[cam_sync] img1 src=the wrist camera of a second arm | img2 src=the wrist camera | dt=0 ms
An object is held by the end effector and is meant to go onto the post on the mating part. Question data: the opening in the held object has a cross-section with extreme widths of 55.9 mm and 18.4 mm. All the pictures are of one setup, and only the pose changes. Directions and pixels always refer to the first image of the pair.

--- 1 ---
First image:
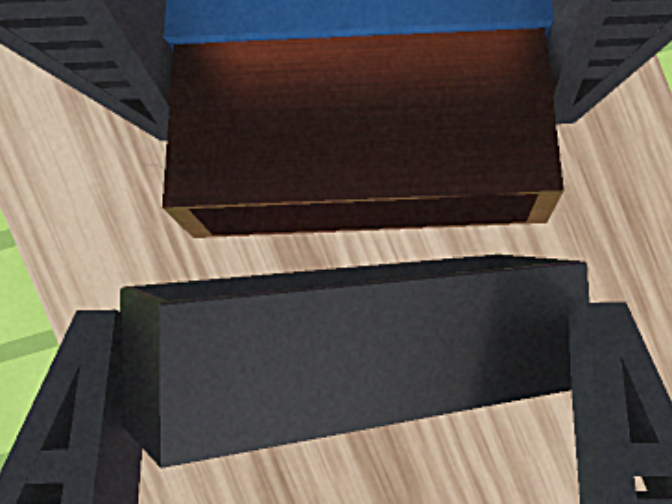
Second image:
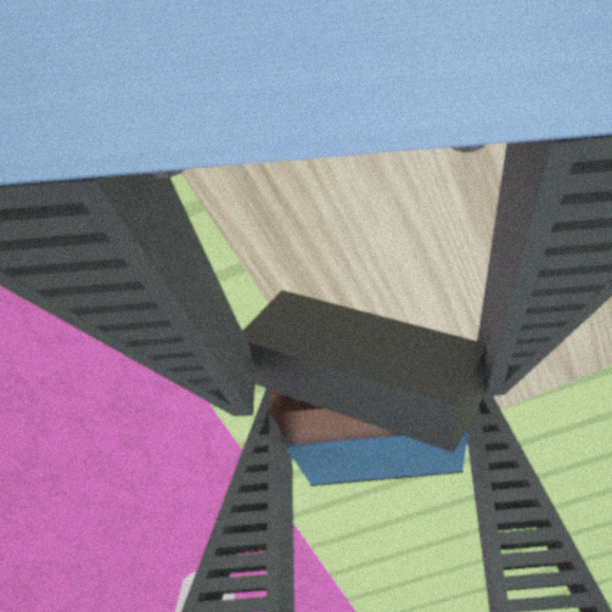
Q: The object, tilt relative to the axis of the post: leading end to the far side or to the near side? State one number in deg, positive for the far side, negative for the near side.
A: -16.9

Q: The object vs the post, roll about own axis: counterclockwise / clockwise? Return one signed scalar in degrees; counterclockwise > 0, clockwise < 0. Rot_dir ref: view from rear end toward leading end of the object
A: -29.5

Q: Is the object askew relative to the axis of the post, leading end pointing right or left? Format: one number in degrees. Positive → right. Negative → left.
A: -0.7

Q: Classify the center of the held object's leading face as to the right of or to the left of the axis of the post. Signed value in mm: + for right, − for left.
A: -0.5
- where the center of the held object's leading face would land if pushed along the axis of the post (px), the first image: (362, 199)
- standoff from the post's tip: 10.1 mm

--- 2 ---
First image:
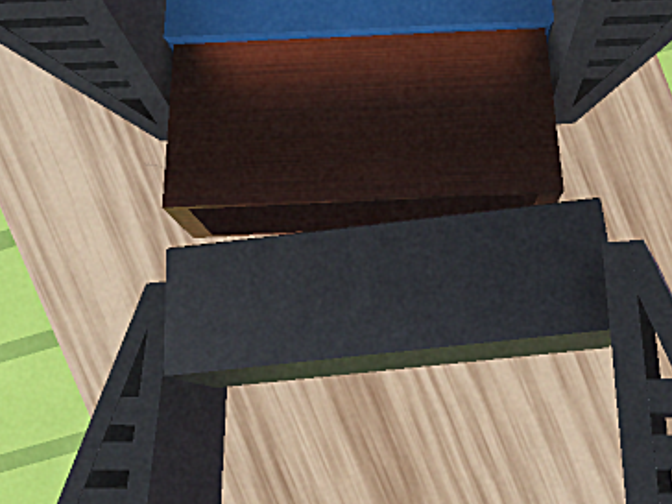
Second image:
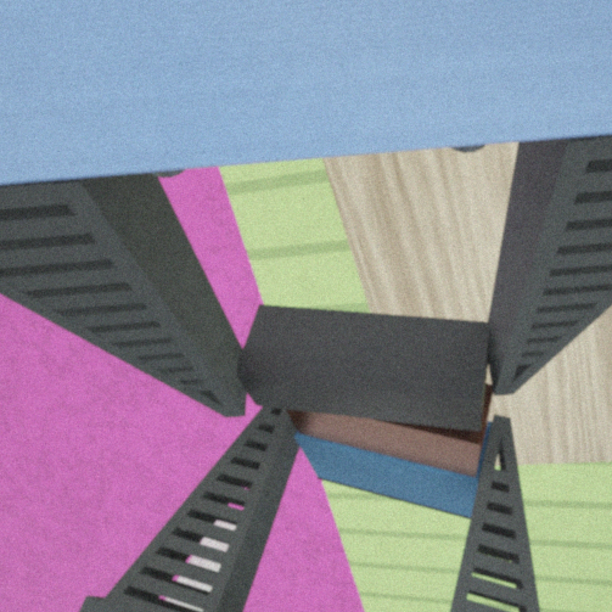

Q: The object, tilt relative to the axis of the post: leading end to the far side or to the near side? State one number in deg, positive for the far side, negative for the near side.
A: 0.3

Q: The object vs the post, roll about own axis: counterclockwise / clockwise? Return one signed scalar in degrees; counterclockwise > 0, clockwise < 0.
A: 6.1

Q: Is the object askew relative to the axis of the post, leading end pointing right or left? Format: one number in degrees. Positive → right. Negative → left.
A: -2.7

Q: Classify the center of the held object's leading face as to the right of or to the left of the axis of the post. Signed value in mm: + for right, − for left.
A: 3.3
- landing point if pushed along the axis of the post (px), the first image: (388, 214)
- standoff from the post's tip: 3.8 mm

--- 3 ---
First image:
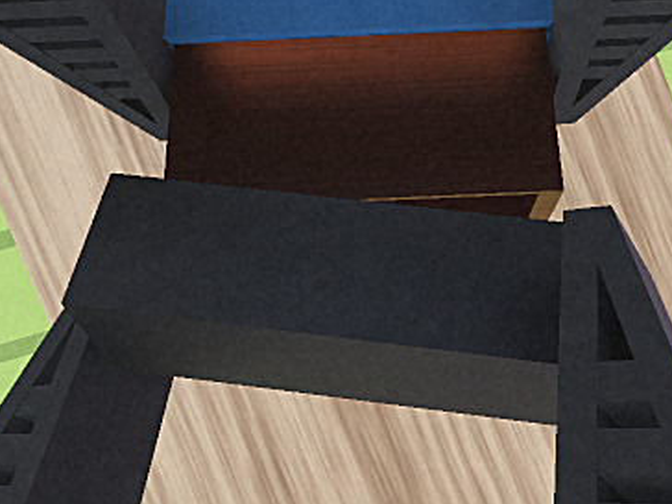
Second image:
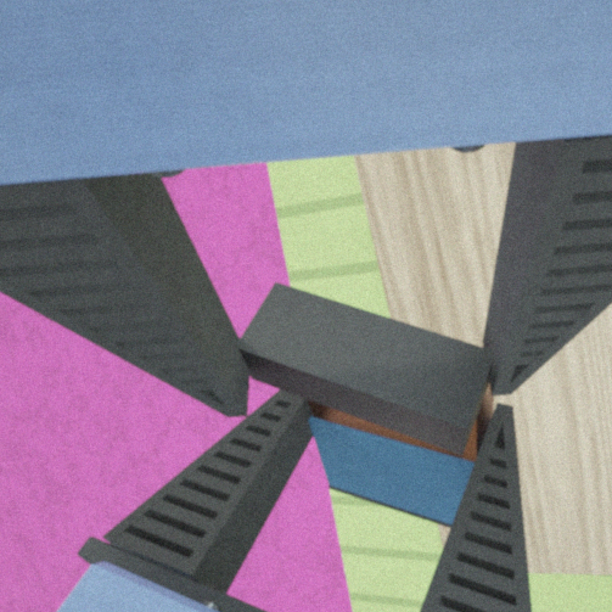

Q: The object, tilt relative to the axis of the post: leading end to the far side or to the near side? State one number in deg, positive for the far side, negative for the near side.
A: 13.1

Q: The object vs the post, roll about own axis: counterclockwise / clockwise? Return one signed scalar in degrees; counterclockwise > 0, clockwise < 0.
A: -0.2

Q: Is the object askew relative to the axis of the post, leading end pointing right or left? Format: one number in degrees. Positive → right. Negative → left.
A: 9.9

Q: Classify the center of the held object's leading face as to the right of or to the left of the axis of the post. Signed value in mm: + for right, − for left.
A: -1.3
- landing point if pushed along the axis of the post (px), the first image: (356, 184)
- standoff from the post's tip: 7.1 mm
